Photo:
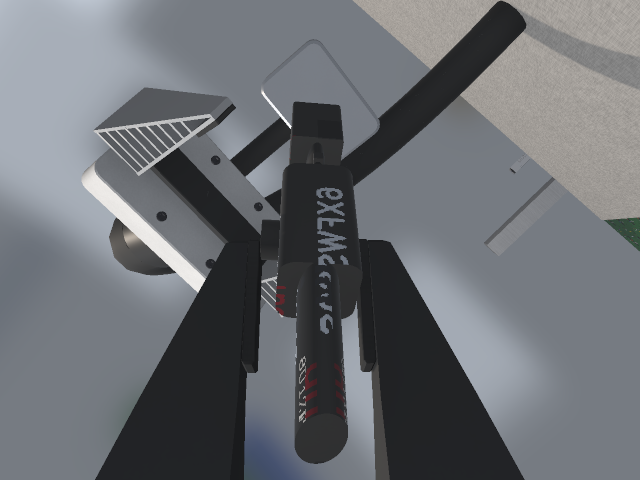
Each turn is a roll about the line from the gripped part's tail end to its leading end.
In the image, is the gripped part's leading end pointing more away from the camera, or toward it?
Away
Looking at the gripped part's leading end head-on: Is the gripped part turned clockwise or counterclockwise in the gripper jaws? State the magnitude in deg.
Counterclockwise, 5°
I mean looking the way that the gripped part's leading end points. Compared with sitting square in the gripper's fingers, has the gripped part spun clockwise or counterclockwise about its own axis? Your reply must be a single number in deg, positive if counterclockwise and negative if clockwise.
-5
